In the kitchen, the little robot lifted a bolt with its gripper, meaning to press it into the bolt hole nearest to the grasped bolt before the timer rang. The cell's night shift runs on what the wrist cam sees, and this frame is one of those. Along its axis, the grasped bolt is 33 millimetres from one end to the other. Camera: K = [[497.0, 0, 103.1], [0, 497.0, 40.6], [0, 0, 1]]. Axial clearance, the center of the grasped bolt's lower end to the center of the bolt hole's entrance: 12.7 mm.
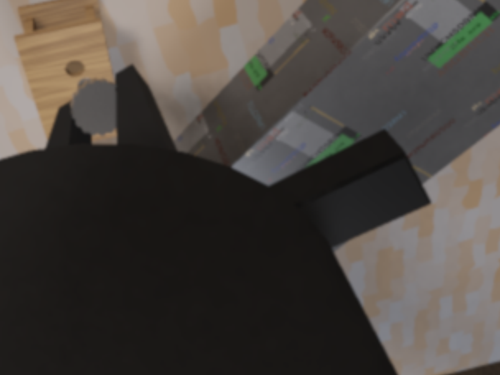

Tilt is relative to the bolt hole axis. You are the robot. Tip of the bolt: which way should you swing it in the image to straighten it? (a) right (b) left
a
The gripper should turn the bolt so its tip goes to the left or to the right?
So the tip goes to the right.
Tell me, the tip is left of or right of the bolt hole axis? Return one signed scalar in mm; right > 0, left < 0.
+3
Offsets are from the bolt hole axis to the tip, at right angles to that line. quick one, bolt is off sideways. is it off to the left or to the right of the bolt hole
to the right
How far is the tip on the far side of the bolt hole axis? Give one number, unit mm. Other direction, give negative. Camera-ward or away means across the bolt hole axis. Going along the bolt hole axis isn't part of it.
-1
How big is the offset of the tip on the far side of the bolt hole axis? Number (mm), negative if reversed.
-1
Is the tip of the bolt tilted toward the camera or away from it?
away
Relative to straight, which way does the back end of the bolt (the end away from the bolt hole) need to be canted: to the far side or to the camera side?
Far side
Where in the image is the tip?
[86, 86]
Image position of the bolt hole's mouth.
[75, 68]
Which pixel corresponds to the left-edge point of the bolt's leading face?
[77, 87]
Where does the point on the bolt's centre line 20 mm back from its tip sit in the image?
[93, 98]
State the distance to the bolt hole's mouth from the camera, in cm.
17.1 cm
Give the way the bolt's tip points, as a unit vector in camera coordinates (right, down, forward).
[-0.14, -0.07, 0.99]
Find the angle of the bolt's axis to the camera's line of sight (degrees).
11
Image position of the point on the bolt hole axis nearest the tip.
[76, 90]
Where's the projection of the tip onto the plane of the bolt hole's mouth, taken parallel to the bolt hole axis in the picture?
[84, 64]
